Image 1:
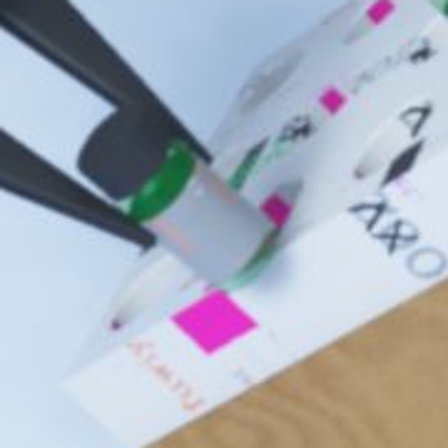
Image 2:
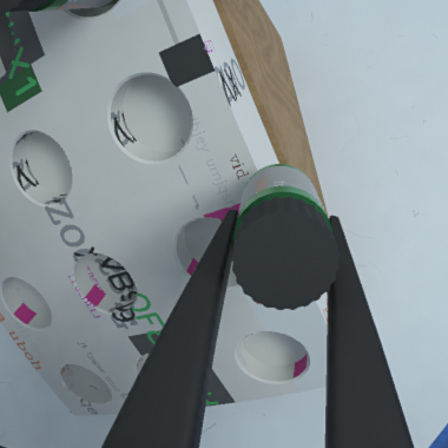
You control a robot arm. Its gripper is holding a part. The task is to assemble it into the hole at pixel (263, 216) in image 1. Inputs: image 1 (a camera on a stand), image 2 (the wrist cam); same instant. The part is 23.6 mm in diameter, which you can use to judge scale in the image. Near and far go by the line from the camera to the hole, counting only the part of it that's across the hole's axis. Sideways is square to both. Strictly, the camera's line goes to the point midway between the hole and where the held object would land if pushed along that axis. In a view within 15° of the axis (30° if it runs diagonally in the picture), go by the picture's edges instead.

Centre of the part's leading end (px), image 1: (249, 260)
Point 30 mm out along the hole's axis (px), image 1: (191, 144)
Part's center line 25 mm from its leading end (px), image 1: (186, 206)
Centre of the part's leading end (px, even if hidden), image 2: (279, 198)
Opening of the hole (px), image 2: (214, 255)
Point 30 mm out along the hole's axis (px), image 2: (191, 305)
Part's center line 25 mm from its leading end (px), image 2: (281, 220)
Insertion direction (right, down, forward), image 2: [0.06, -0.35, 0.94]
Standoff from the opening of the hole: 4 mm
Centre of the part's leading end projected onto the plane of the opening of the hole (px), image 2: (280, 194)
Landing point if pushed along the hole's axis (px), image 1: (258, 270)
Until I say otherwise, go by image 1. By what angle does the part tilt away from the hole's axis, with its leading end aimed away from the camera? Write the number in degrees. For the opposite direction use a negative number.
13
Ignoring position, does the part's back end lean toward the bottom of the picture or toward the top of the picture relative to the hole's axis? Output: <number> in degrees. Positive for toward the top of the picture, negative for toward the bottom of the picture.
-3
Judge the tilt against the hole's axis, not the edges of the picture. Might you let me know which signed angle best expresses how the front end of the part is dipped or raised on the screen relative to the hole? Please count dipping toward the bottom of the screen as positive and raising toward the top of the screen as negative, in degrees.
-3°
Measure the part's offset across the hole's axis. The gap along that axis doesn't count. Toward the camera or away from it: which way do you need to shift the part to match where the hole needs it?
Away
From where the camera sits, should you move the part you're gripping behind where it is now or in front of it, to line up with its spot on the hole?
Behind
